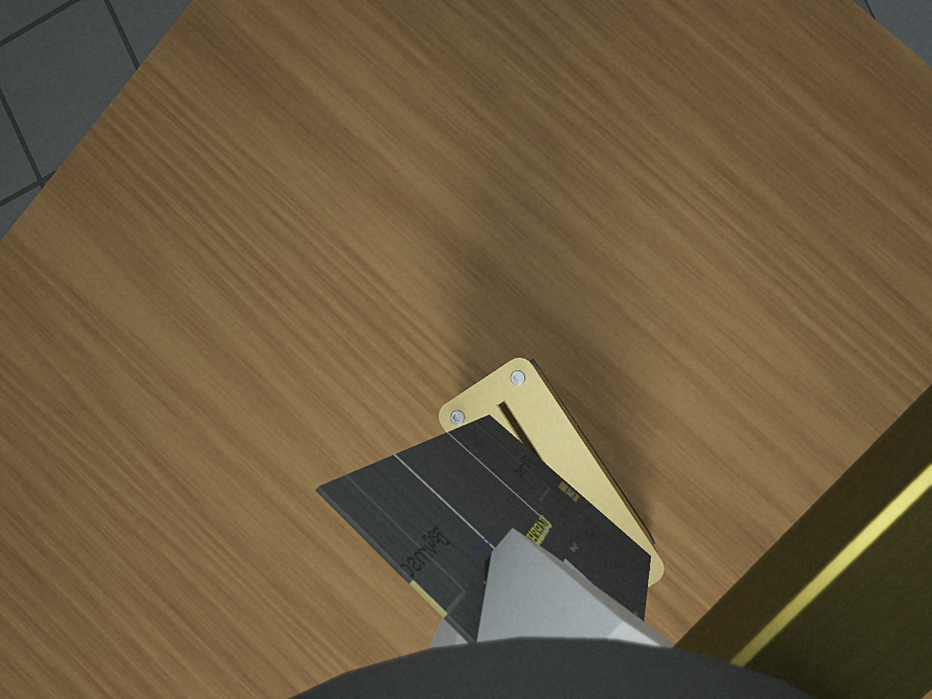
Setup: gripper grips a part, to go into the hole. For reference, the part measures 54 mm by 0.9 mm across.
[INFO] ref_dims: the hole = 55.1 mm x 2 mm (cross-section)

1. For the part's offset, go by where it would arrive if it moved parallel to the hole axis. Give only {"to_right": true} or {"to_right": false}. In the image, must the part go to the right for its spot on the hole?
{"to_right": false}
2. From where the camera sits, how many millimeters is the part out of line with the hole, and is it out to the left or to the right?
4 mm, to the right
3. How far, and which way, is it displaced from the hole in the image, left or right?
4 mm right
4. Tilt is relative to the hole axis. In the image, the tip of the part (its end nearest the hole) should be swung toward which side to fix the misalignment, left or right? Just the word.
left
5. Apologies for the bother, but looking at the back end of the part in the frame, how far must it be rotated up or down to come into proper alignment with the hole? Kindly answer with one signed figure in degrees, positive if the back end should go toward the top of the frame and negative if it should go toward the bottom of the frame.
+5°
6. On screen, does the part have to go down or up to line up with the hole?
Down
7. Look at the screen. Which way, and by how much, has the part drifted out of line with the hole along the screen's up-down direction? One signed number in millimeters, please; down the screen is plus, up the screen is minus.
-2 mm
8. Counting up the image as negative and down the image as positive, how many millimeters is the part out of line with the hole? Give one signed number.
-2 mm
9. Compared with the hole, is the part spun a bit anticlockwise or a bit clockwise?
anticlockwise
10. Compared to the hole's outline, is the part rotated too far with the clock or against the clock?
against
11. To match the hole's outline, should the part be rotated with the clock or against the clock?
with
